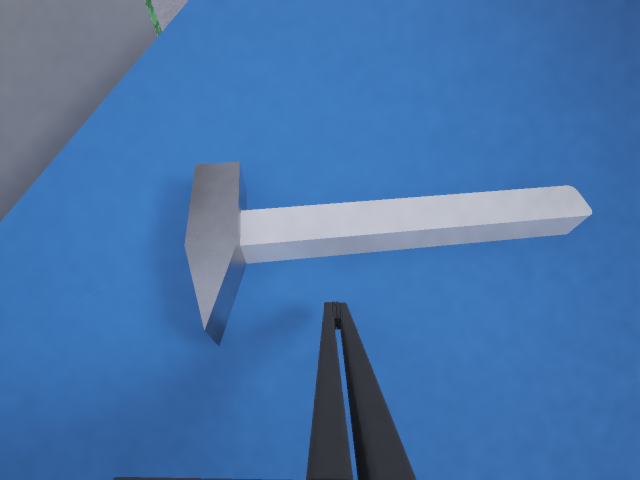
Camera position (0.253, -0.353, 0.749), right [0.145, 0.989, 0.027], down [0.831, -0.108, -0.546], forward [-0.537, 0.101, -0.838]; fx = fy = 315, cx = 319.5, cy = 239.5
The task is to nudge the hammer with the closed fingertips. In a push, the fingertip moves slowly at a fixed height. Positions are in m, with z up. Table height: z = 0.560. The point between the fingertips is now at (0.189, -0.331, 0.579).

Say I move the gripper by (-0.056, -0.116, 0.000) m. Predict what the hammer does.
It slides, and turns clockwise by about 55° (seen from above).
